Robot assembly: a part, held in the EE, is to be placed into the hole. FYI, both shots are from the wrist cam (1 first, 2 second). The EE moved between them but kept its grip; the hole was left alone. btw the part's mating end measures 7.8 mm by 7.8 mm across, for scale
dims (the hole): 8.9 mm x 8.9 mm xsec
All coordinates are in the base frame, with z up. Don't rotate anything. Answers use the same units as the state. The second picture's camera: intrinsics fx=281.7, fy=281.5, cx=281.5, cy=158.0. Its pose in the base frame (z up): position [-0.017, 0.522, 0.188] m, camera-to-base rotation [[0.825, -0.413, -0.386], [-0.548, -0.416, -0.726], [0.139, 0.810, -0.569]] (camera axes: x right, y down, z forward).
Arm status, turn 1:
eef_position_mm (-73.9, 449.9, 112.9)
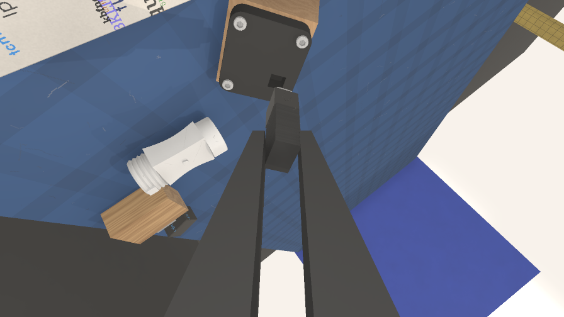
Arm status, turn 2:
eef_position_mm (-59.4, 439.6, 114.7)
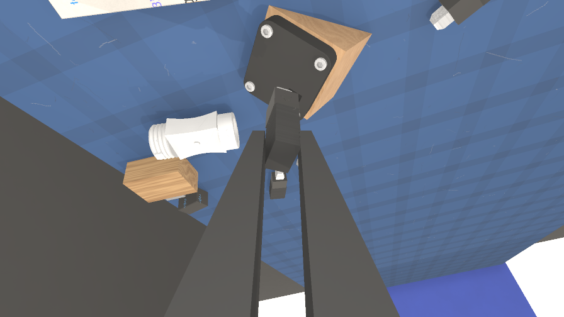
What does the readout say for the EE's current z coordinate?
114.7
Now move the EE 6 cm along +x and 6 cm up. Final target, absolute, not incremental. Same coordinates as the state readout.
(0.6, 439.6, 174.7)
